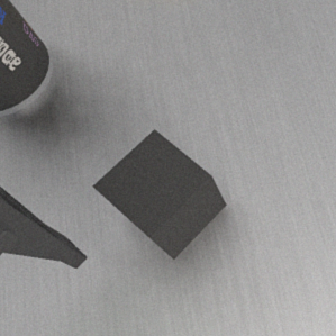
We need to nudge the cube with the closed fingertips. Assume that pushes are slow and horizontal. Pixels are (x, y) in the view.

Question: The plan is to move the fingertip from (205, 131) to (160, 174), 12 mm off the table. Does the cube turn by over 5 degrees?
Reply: Yes.
